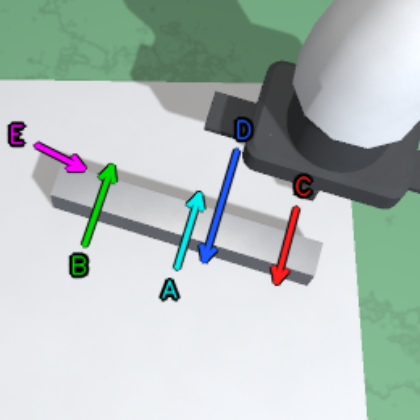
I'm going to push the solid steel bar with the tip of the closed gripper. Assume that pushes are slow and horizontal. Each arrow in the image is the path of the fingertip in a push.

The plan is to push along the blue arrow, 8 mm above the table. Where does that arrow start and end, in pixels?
From [236, 151] to [204, 260]

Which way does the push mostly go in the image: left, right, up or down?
down

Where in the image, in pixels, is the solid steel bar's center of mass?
[184, 224]

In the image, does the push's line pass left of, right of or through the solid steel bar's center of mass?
Right of it

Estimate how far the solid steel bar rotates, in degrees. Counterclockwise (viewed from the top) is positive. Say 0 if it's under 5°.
-26
